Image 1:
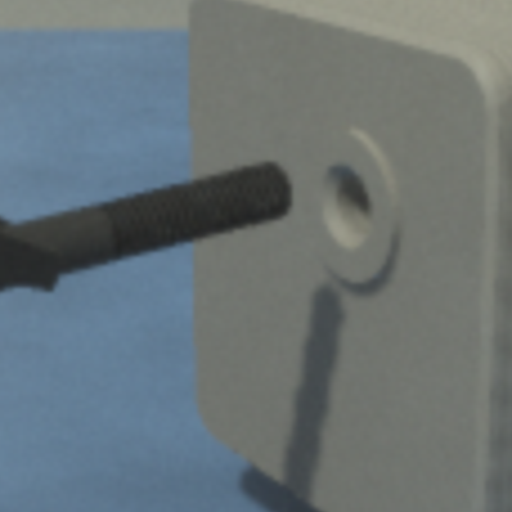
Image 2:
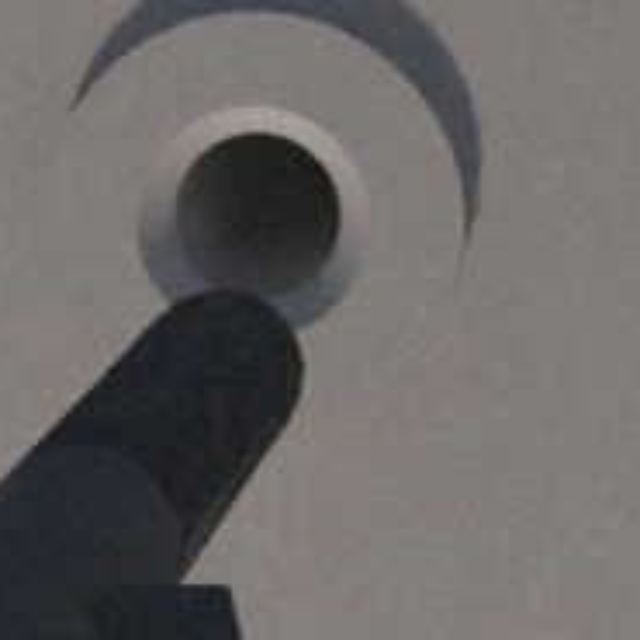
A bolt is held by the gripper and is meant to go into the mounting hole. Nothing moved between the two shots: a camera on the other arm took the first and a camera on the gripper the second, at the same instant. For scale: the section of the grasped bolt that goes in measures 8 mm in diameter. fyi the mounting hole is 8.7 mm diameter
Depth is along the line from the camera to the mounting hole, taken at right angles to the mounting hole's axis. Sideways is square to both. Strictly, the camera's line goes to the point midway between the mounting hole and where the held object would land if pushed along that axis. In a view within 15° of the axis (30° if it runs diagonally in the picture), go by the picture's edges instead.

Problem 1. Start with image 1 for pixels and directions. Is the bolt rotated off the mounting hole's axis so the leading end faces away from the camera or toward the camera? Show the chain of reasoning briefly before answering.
Leading end at (276, 189)
30 mm back along its center line: (81, 239)
If it were straight, that would be at (76, 226)
The difference has a component of 3.0 px toward the camera
At about 3.28 px/mm, that's 3.0 / 3.28 = 0.9 mm
Its rear end leans asin(0.9 / 30) = 2° that way, so its leading end points away from the camera
Answer: away
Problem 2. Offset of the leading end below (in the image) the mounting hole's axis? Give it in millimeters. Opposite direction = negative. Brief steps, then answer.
Leading end at (276, 189), mounting hole at (345, 206)
Gap along the axis ≈ 11.2 mm
Pushed straight in, it lands at (344, 176)
Its miss has a component of 29.6 px up in the image
Scale that way ≈ 7.23 px/mm
Offset = 29.6 / 7.23 = 4.1 mm
Answer: -4.1
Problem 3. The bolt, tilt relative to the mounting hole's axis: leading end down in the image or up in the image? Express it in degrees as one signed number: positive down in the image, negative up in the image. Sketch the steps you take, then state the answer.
Leading end at (276, 189)
30 mm back along its center line: (81, 239)
If it were straight, that would be at (76, 226)
The difference has a component of 13.1 px down in the image
At about 7.95 px/mm, that's 13.1 / 7.95 = 1.6 mm
Its rear end leans asin(1.6 / 30) = 3° that way, so its leading end points up in the image
Answer: -3
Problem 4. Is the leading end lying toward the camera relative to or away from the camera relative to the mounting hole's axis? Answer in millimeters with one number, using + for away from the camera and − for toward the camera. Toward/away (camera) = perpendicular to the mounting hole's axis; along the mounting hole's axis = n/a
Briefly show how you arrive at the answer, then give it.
Image 1: leading end at (276, 189), mounting hole at (345, 206)
Image 2: leading end at (224, 369), mounting hole at (253, 223)
Let g be the gap along the axis, d the offset away from image 1's camera, and s the offset downward in image 1
s ≈ -4.1 mm
In image 1 it looks 8.6 mm out along the axis: 0.83 g + 0.55 d + 0.01 s = 8.6
In image 2 it looks 6.4 mm out along the axis: 0.26 g - 0.74 d - 0.62 s = 6.4
Solving: g = 11.2 mm, d = -1.3 mm
Answer: -1.3
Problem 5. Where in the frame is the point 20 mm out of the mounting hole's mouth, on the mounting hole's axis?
(222, 231)
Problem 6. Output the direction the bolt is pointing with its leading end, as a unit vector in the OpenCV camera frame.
[0.85, -0.17, 0.50]
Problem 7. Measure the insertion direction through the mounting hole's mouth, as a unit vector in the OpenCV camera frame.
[0.87, -0.12, 0.47]
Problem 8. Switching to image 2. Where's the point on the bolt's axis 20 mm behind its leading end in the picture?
(126, 490)
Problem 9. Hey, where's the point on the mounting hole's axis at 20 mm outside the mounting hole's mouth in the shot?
(189, 329)
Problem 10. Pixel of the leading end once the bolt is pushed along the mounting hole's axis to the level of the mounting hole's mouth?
(257, 306)
